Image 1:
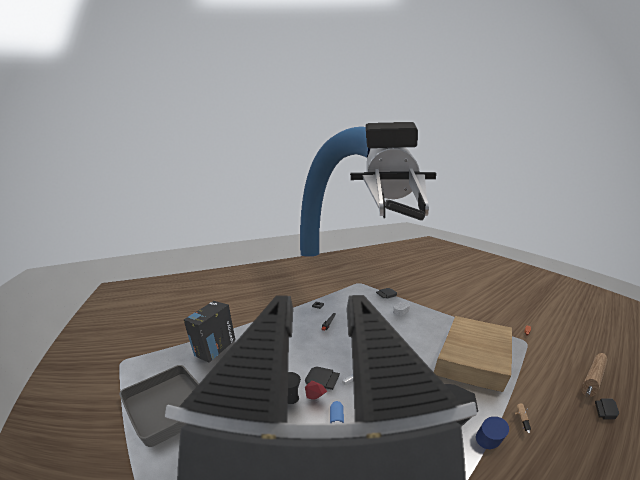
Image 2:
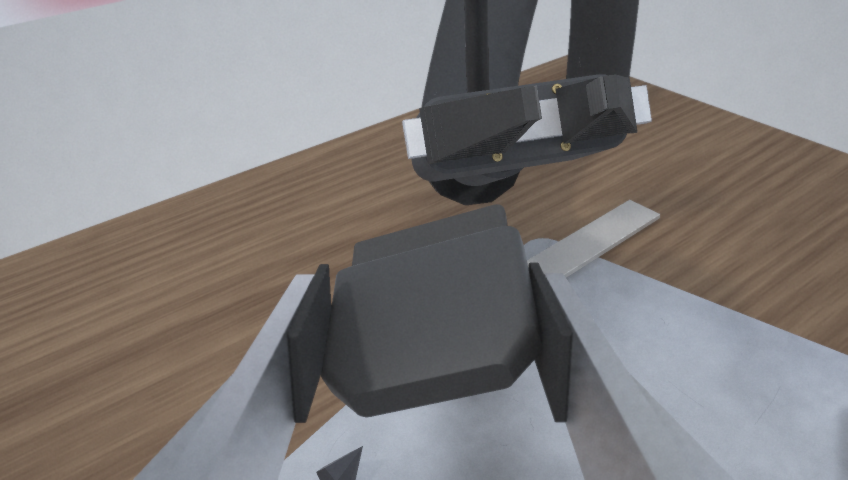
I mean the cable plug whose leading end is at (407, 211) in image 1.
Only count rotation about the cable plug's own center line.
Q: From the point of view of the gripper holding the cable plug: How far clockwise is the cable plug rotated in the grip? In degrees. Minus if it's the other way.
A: -19
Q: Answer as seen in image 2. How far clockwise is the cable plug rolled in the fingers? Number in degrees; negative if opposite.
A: -19
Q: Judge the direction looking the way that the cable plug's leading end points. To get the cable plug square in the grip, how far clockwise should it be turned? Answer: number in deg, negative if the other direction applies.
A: +19
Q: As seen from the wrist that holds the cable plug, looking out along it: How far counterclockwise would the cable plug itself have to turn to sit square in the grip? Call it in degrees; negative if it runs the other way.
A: -19
